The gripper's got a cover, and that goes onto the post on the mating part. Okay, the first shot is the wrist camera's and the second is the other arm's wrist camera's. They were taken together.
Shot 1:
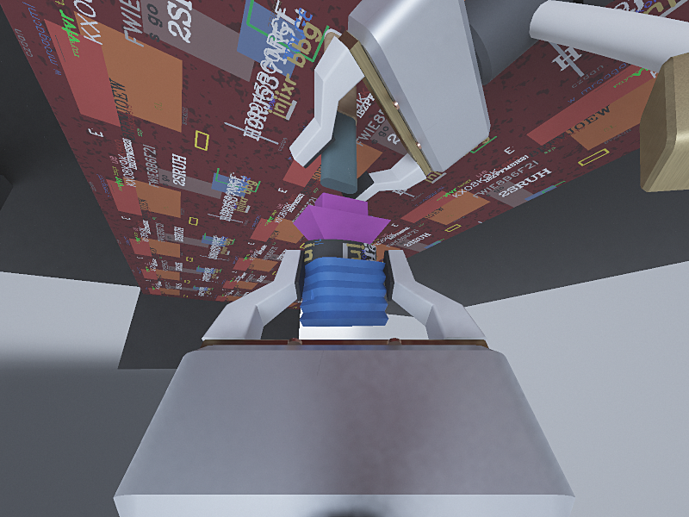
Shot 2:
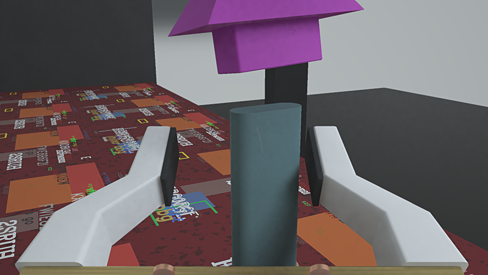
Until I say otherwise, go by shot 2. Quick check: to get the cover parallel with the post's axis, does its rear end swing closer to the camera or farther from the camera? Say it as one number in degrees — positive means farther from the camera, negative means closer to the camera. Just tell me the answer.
-3.8
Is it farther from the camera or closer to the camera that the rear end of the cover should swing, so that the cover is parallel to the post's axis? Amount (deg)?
closer, 3.8°
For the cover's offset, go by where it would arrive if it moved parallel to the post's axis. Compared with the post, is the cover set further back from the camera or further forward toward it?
Further forward
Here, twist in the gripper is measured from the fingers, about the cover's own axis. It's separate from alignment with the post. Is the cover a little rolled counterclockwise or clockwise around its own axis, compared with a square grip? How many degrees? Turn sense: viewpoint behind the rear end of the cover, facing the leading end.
clockwise, 26.0°
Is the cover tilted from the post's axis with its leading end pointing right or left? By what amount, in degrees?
right, 7.5°
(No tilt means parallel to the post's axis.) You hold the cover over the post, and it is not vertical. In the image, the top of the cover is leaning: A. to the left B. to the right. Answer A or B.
A
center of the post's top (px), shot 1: (339, 186)
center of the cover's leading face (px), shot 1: (341, 201)
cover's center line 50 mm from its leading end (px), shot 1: (342, 287)
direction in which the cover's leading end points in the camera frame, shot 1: [-0.01, -0.97, 0.23]
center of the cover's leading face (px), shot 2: (270, 67)
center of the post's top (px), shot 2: (266, 107)
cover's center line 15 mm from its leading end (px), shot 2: (264, 13)
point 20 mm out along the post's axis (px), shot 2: (267, 39)
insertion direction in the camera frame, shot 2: [0.01, 0.96, 0.28]
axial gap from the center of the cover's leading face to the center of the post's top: 12.4 mm
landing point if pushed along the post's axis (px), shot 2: (270, 109)
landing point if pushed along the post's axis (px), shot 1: (341, 184)
